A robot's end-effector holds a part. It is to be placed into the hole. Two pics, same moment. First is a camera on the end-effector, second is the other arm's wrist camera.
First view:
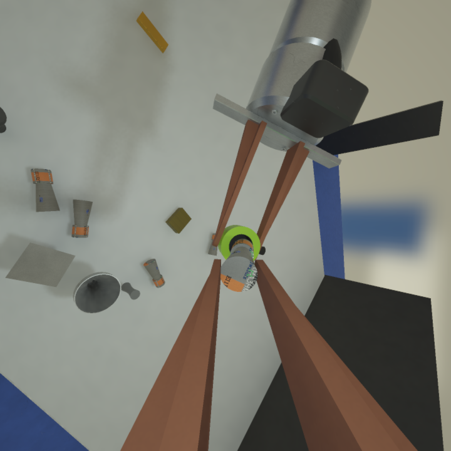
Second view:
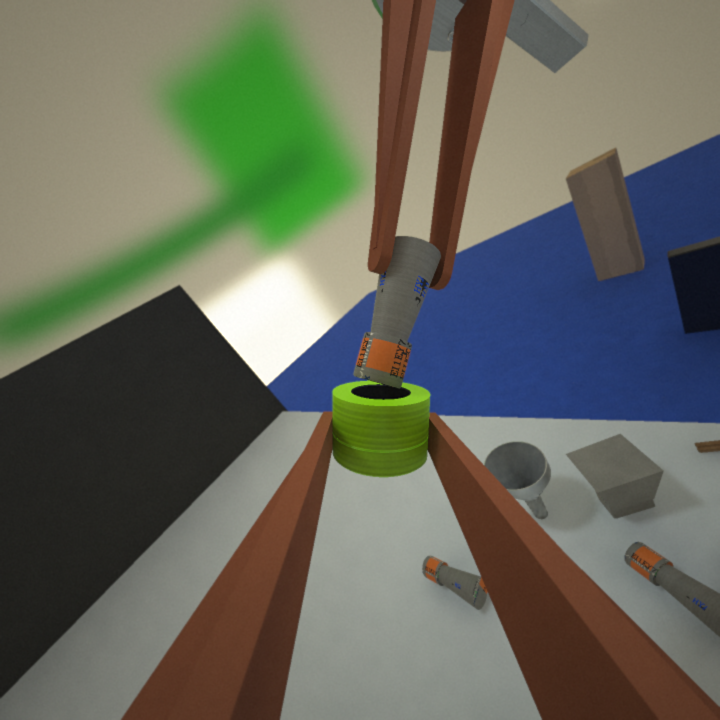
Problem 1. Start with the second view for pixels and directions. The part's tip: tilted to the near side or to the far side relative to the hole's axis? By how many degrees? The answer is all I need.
14 degrees to the near side

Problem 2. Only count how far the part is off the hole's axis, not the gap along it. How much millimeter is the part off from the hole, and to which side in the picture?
1.6 mm to the left

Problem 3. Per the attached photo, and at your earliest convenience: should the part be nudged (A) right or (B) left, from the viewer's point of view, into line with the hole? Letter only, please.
A
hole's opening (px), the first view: (241, 246)
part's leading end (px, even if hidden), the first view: (243, 248)
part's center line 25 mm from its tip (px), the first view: (241, 258)
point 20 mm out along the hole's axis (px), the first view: (247, 250)
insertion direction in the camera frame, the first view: [-0.17, -0.06, 0.98]
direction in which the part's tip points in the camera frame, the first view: [0.15, -0.17, 0.97]
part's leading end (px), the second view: (376, 382)
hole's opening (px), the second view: (380, 391)
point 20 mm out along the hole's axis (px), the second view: (381, 336)
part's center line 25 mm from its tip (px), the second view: (394, 317)
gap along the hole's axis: 3.0 mm
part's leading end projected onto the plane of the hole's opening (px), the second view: (376, 390)
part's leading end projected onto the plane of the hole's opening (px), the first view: (242, 248)

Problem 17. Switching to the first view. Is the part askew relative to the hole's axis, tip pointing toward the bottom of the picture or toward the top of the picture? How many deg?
6 degrees up

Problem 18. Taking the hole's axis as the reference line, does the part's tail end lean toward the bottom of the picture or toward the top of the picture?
down

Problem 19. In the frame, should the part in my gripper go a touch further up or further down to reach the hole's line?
up

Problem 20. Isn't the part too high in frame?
No
